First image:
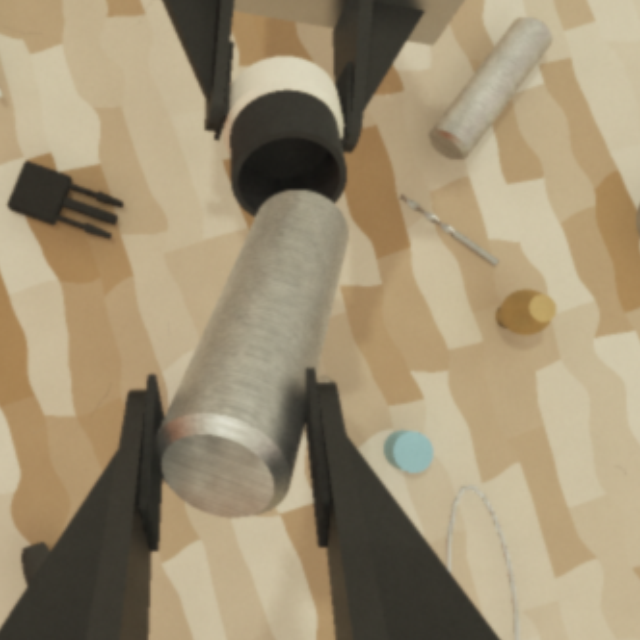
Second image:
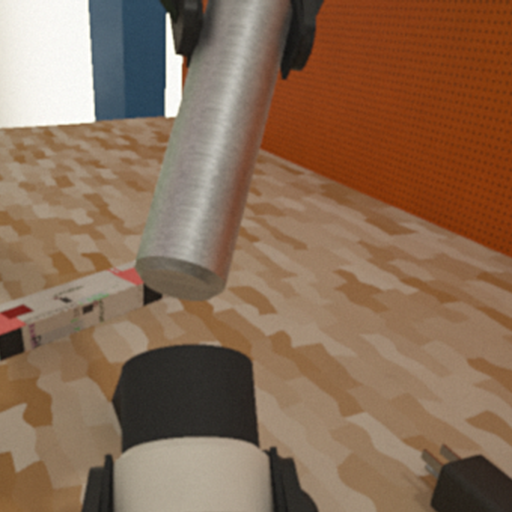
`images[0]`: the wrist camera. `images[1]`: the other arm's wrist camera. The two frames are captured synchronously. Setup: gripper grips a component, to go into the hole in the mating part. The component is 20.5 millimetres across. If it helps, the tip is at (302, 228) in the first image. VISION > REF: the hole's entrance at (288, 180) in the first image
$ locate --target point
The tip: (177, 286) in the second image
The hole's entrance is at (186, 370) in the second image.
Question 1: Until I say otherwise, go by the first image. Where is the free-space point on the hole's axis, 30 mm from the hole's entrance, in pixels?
(298, 267)
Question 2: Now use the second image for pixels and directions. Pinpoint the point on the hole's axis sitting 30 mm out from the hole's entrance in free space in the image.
(181, 246)
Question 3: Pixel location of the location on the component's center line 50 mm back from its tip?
(229, 88)
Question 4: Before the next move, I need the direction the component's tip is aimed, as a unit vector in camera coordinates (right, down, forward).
[-0.25, 0.95, -0.19]
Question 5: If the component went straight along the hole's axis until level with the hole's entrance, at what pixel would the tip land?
(180, 368)
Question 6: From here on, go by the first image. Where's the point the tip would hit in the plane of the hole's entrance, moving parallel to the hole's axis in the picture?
(295, 175)
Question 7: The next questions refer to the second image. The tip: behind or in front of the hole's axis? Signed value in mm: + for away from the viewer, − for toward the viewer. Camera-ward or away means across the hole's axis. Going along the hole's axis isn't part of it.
-1.5
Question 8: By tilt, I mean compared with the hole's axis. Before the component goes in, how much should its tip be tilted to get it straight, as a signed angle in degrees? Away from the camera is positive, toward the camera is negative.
-8.1°
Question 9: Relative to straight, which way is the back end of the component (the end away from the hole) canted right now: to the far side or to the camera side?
Camera side
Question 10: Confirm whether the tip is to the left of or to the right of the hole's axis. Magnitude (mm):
left, 1.2 mm
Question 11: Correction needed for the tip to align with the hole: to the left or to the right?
right
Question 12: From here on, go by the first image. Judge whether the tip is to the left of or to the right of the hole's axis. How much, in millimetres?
right, 1.7 mm
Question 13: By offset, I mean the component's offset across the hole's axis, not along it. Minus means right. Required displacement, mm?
1.7 mm
